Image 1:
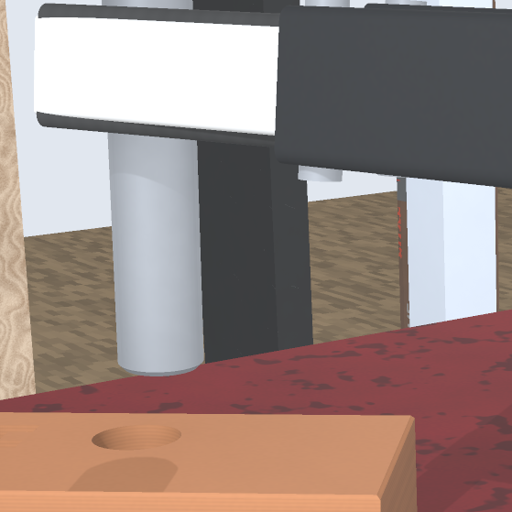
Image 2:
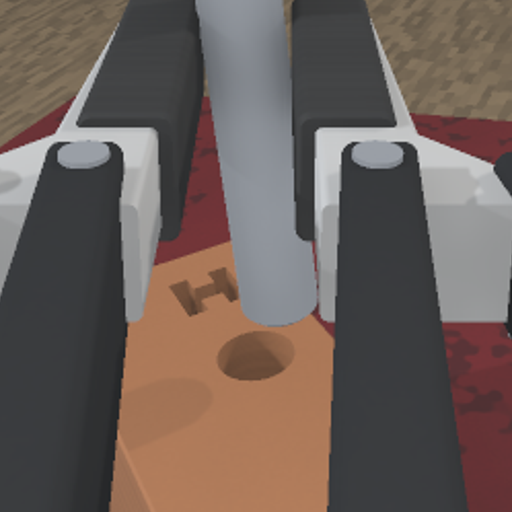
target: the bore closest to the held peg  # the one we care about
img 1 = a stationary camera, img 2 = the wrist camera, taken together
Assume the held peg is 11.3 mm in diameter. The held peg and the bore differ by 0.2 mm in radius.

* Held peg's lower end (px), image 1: [161, 366]
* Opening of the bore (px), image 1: [136, 437]
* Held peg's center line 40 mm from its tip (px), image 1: [149, 64]
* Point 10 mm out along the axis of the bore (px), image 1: [132, 364]
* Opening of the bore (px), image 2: [255, 355]
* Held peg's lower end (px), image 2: [280, 305]
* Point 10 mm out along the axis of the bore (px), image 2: [248, 296]
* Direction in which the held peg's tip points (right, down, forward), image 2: [0.11, 0.94, 0.32]
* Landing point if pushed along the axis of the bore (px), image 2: [286, 356]
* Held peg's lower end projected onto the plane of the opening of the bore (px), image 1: [165, 429]

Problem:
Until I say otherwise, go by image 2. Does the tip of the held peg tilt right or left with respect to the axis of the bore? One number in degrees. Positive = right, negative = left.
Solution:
1

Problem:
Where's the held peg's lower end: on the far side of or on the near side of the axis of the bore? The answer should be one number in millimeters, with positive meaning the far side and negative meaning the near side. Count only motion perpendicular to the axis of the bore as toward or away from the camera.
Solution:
-1.4

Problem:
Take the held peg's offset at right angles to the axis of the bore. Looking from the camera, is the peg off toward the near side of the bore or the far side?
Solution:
Near side

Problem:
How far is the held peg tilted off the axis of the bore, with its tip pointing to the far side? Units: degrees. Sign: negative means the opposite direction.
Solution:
2

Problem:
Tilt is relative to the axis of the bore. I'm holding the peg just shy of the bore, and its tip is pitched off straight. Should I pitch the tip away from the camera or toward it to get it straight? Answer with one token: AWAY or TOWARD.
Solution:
TOWARD

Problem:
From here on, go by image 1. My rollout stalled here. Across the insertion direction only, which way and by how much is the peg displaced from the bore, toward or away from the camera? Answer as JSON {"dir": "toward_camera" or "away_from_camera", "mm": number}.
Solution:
{"dir": "away_from_camera", "mm": 2.8}

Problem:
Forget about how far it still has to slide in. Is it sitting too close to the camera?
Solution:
No
